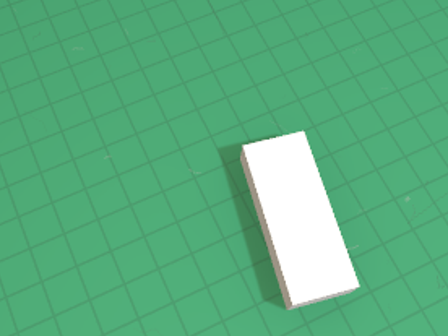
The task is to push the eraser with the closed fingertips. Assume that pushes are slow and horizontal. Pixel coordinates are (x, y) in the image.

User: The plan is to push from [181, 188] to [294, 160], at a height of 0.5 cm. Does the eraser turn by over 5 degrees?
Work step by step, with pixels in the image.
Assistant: In the image, it goes mostly right.
The center of mass is at [295, 218].
The push's line passes above the center of mass.
Pushing right, above the center of mass, turns it clockwise.
Answer: Yes
